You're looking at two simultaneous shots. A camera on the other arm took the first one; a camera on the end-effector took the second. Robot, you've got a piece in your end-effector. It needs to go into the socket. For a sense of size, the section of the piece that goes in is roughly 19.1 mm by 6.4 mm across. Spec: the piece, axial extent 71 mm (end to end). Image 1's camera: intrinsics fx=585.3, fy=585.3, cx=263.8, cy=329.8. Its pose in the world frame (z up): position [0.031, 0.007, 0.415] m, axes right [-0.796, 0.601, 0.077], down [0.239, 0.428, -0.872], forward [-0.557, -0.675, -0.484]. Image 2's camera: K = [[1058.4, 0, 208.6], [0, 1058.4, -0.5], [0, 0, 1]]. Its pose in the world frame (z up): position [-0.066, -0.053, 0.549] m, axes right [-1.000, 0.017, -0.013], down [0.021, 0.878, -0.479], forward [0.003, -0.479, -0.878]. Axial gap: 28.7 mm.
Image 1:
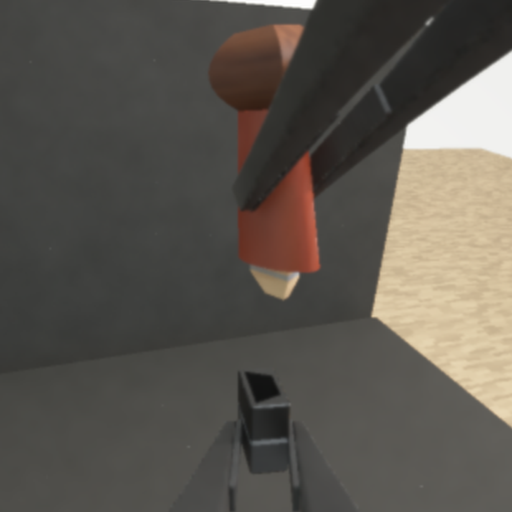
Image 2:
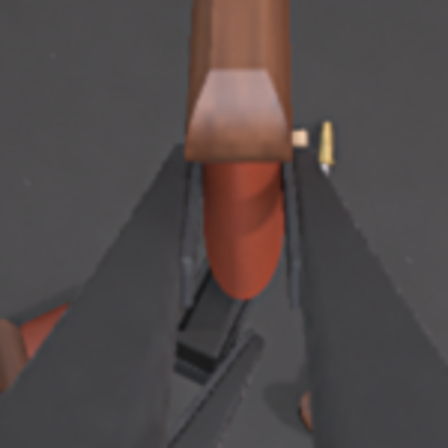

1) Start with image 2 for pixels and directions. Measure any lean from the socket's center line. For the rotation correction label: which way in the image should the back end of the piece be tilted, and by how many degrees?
Right, 3.7°
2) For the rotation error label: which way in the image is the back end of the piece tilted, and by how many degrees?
Left, 3.7°
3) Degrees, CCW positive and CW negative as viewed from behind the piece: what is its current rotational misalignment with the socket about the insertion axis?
24.0°
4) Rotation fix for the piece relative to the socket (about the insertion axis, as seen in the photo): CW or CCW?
CW
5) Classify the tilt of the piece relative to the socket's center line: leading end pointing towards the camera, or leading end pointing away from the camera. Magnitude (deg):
Towards, 2.2°
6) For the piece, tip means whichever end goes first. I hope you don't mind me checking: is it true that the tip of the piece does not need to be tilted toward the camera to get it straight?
Yes
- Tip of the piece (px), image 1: [278, 294]
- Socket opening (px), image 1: [263, 385]
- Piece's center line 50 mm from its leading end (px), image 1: [269, 115]
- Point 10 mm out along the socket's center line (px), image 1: [263, 356]
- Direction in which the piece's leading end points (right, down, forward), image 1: [0.05, 0.93, 0.36]
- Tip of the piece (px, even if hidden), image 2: [244, 241]
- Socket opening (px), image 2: [216, 294]
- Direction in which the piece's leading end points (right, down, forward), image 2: [0.04, 0.64, 0.77]
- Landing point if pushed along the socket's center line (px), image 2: [237, 295]
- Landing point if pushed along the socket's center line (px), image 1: [275, 382]
